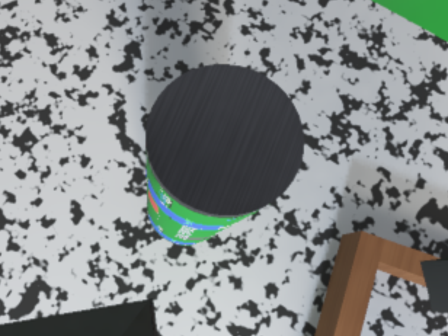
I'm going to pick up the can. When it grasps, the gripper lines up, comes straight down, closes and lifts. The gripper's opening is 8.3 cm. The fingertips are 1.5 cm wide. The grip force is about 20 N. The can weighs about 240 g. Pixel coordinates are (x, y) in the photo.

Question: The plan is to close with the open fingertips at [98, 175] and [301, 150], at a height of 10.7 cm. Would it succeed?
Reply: Yes.
